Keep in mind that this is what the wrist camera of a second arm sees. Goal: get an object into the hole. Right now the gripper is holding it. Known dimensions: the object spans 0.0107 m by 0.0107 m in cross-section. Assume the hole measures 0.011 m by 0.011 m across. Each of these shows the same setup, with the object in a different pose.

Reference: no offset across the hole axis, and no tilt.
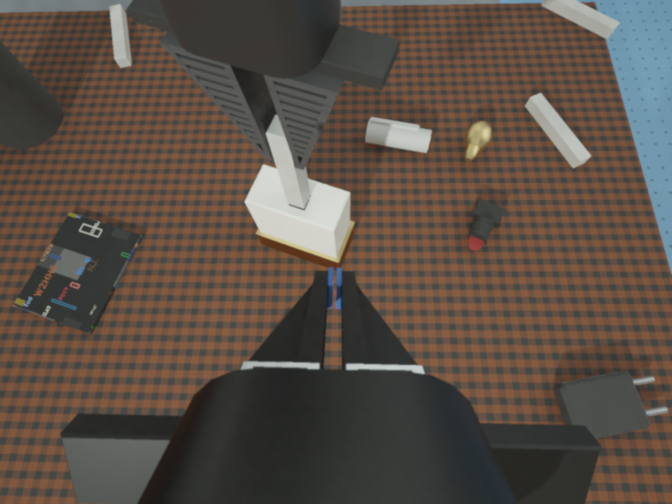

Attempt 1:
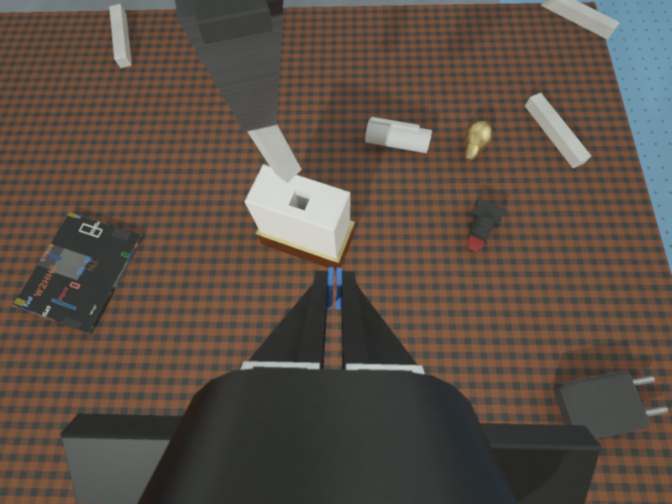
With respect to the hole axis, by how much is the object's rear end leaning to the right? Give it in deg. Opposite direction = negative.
-11

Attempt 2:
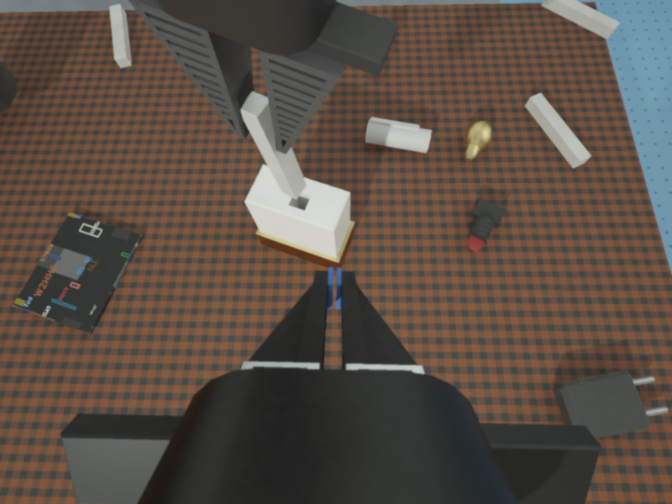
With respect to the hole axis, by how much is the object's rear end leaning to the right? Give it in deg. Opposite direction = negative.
-6

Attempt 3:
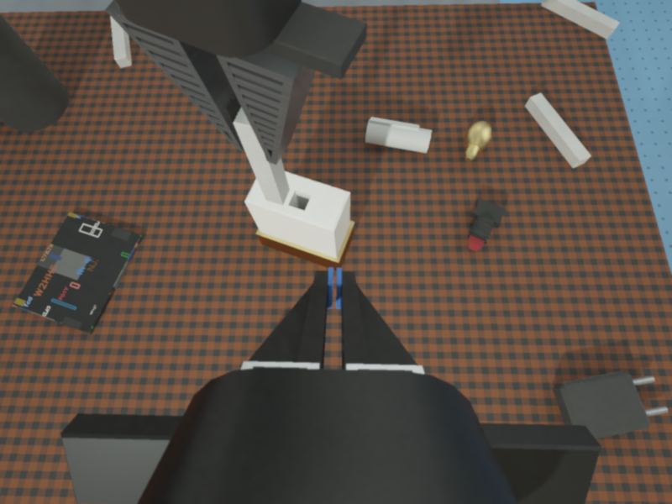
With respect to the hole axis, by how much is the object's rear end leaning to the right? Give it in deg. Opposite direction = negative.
0

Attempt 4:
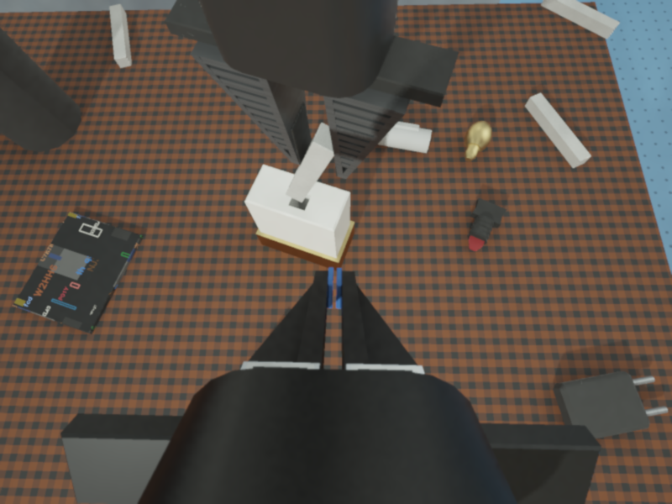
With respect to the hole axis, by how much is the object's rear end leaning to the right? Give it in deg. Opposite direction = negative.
16
